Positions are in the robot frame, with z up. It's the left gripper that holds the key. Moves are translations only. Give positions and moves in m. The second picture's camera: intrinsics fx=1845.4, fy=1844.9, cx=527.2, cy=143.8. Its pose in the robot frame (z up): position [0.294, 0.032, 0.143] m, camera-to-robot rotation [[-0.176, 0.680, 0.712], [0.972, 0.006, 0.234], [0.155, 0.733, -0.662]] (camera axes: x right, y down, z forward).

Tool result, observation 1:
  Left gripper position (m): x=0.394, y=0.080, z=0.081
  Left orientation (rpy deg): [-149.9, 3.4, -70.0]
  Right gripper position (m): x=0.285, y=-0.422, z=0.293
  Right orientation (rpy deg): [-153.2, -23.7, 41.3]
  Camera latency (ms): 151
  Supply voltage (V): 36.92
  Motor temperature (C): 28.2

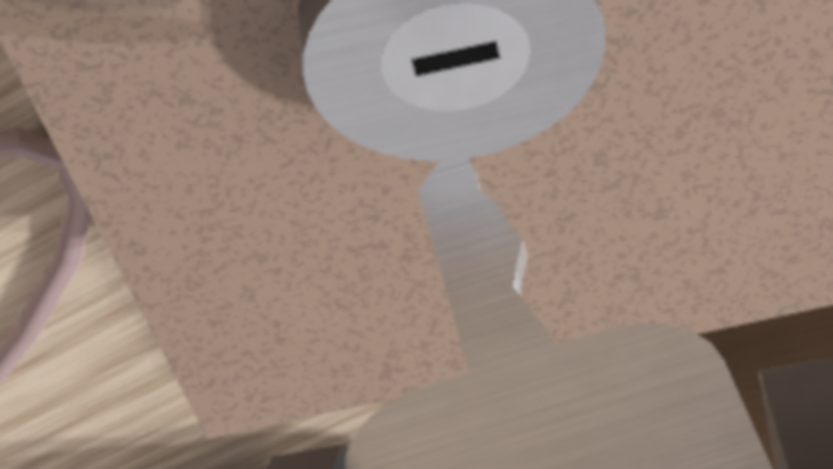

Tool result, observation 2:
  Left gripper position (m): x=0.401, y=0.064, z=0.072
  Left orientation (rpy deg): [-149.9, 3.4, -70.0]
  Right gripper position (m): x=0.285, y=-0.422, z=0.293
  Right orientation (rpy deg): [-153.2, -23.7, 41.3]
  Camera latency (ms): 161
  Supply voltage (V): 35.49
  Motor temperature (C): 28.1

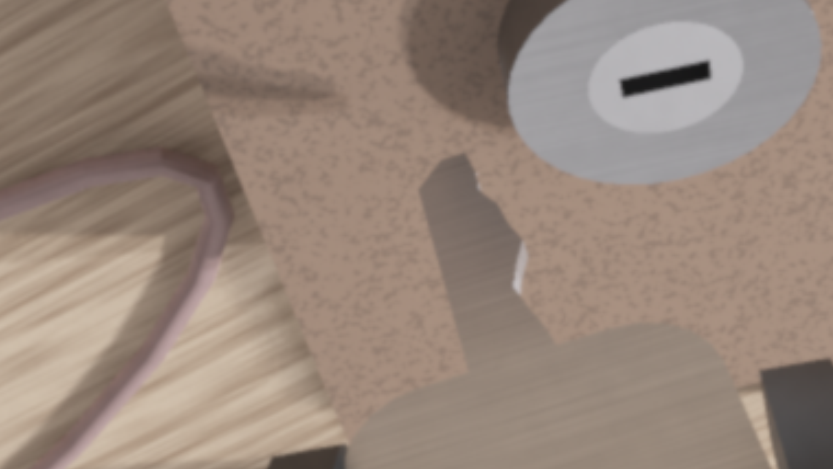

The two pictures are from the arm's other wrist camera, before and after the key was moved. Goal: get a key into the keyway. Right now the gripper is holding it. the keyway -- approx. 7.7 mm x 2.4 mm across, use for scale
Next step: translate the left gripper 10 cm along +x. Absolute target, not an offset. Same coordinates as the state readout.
x=0.501, y=0.064, z=0.072
